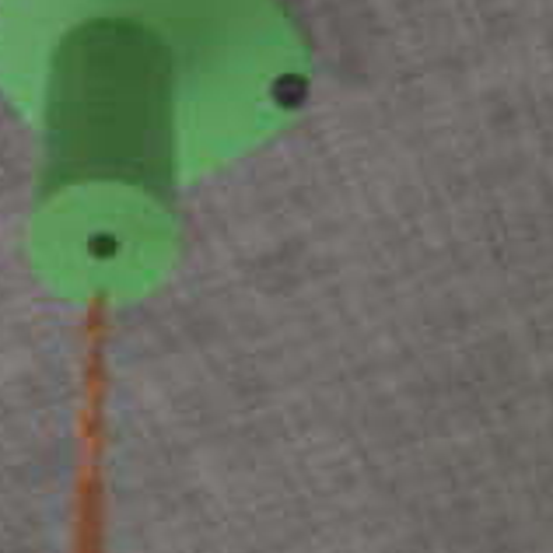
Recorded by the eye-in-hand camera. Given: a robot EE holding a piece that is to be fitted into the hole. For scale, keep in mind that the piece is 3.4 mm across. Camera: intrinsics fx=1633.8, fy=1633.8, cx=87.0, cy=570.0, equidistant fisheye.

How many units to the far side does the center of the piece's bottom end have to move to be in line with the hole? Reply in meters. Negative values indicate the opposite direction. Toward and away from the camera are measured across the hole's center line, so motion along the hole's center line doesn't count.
-0.002
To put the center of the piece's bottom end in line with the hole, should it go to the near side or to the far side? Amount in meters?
0.002 m to the near side
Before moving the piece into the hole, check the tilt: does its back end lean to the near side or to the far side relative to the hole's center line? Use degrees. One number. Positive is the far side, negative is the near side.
0
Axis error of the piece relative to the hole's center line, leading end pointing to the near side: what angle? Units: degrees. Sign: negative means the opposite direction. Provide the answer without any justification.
0
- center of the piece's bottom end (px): (99, 301)
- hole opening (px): (102, 245)
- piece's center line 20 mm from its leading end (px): (94, 419)
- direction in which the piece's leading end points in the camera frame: [0.03, -0.71, 0.70]
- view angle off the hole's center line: 34°
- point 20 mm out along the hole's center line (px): (97, 355)
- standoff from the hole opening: 0.007 m
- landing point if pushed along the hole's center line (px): (101, 262)
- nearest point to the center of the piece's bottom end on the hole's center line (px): (100, 284)
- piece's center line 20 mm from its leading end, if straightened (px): (94, 419)
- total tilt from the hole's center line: 0°
